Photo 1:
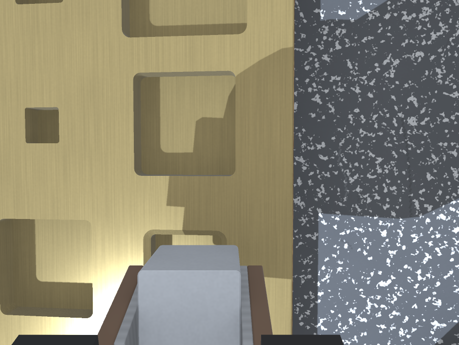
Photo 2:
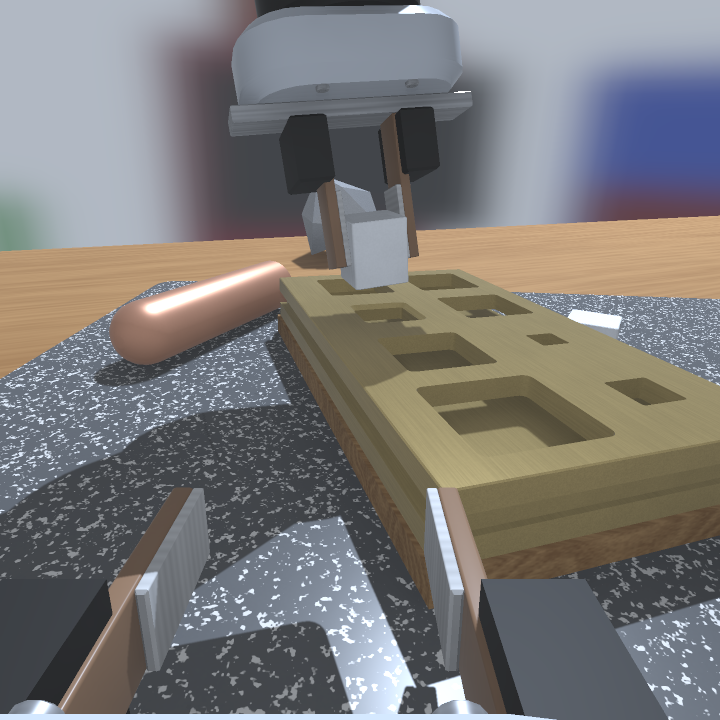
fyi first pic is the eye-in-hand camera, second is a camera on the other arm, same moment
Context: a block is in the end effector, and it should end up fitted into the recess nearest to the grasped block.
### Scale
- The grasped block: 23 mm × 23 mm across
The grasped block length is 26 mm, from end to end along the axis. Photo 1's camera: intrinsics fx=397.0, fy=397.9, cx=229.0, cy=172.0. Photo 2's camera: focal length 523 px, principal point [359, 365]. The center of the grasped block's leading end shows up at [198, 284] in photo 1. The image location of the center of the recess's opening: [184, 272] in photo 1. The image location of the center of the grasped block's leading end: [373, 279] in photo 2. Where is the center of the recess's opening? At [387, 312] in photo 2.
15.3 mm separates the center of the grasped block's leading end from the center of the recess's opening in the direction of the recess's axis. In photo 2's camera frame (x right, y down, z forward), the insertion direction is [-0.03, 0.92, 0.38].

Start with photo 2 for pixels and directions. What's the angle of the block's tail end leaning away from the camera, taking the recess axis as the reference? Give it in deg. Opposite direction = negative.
-3
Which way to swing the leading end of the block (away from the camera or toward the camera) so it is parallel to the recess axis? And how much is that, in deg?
Toward, 3 degrees
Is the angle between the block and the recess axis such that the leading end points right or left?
Right
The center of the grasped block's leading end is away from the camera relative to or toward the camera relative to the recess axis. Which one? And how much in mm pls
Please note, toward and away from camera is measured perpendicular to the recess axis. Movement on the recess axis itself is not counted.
Toward, 3.7 mm
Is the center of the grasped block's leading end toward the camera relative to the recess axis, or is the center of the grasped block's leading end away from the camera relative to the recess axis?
Toward
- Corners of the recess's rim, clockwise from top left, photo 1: [149, 235], [220, 236], [220, 309], [149, 306]
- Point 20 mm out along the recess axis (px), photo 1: [169, 293]
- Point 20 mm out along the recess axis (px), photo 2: [389, 267]
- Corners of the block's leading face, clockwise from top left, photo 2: [340, 277], [389, 269], [409, 282], [356, 290]
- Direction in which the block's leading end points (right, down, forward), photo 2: [0.06, 0.90, 0.42]
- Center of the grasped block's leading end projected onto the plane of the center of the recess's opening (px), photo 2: [372, 314]
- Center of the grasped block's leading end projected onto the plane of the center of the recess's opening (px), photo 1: [206, 269]
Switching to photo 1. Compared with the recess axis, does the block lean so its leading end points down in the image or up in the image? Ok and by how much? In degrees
Down, 1 degree
